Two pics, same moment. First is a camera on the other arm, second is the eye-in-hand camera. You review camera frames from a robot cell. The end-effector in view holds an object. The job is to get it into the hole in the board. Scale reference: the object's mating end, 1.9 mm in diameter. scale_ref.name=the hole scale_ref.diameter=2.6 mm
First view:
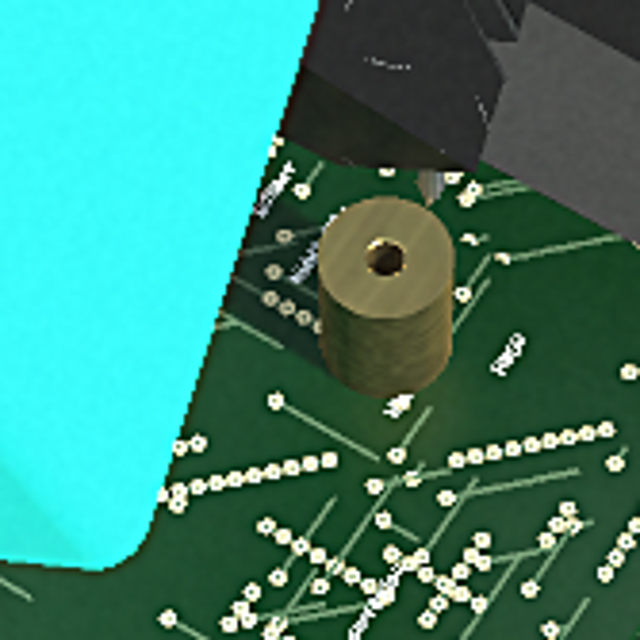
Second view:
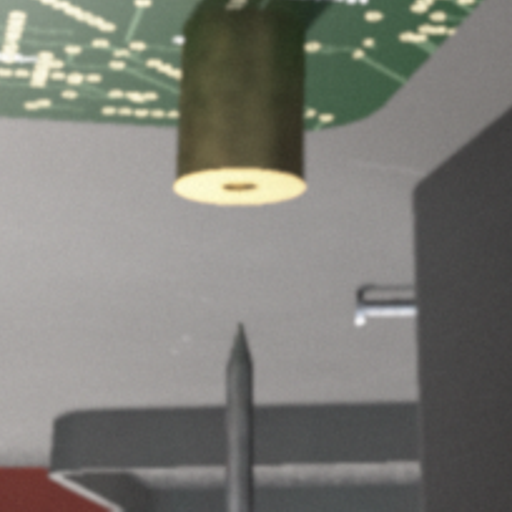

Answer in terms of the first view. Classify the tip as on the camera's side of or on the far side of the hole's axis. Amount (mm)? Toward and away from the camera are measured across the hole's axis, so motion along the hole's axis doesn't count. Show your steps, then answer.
The first view: tip at (428, 204), hole at (385, 257)
The second view: tip at (240, 322), hole at (240, 187)
Let g be the gap along the axis, d the offset away from the first view's camera, and s the offset to the right in the first view
s ≈ 2.9 mm
In the first view it looks 3.5 mm out along the axis: 0.48 g + 0.87 d - 0.01 s = 3.5
In the second view it looks 9.3 mm out along the axis: 0.97 g - 0.09 d + 0.23 s = 9.3
Solving: g = 8.8 mm, d = -0.8 mm
So: 0.8 mm to the camera's side
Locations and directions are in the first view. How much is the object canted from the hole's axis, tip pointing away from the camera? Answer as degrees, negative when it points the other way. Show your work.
Tip at (428, 204)
10 mm back along its center line: (437, 125)
If it were straight, that would be at (429, 126)
The difference has a component of 0.8 px away from the camera
At about 13.55 px/mm, that's 0.8 / 13.55 = 0.1 mm
Its tail end leans asin(0.1 / 10) = 1° that way, so its tip points towards the camera
So: -1
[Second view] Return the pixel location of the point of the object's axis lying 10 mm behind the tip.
(239, 476)
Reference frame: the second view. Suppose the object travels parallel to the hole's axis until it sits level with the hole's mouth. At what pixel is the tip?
(243, 197)
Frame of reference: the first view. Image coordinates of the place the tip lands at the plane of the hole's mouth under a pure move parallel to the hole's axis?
(428, 268)
